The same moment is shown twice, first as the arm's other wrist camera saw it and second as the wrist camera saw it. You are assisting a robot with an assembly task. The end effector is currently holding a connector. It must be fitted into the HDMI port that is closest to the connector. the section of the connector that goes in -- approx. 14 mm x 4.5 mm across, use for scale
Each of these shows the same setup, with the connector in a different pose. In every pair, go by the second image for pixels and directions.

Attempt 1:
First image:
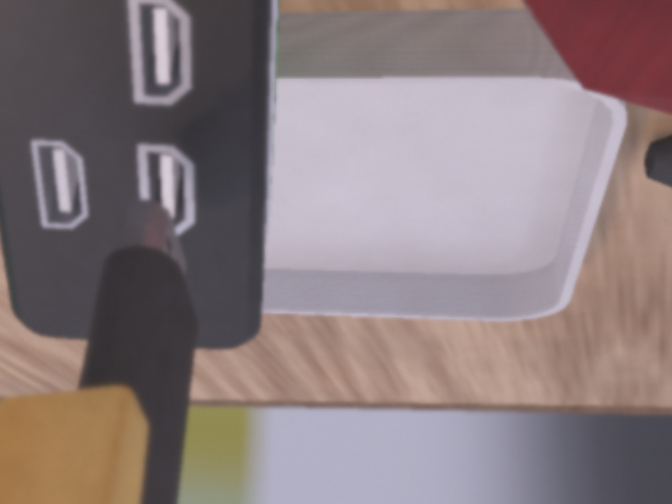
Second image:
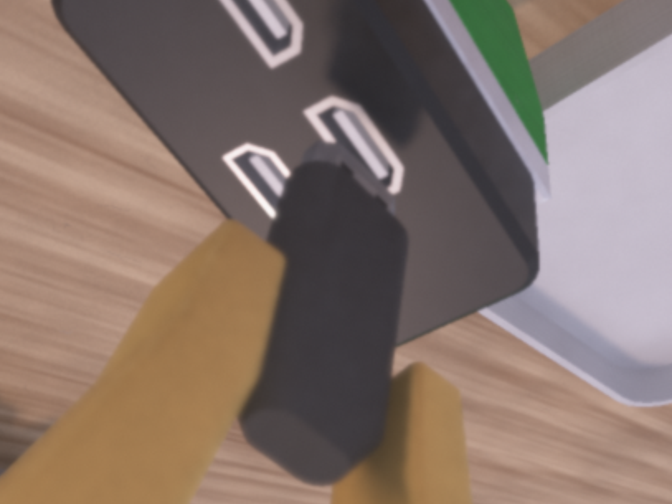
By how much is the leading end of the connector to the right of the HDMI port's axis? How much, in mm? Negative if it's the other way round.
0.1
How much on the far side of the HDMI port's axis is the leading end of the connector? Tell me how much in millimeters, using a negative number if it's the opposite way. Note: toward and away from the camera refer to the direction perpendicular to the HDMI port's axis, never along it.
0.1
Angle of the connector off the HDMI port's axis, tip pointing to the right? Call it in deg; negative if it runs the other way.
1
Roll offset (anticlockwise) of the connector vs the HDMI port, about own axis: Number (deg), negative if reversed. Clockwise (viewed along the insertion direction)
11
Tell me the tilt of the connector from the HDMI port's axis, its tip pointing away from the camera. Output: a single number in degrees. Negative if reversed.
0
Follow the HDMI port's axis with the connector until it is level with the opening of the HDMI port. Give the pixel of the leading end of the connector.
(360, 148)

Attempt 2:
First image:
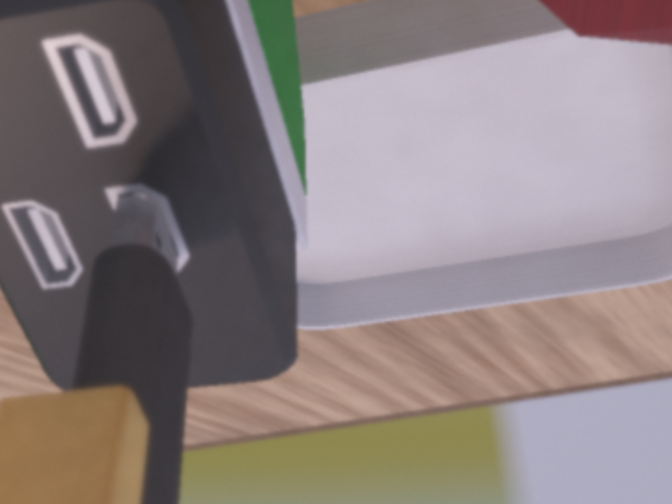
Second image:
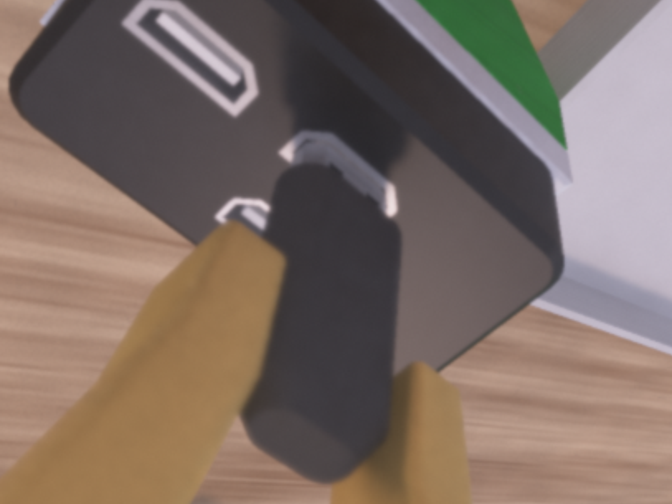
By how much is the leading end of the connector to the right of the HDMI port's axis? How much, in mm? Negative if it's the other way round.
0.0
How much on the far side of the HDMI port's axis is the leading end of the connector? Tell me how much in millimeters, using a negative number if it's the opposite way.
0.1
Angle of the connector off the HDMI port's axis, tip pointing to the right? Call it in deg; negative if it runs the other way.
0
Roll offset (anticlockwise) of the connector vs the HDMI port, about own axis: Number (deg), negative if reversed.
0
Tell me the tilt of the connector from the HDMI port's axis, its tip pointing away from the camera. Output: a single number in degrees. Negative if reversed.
0
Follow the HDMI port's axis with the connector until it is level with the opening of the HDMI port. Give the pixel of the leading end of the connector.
(345, 177)
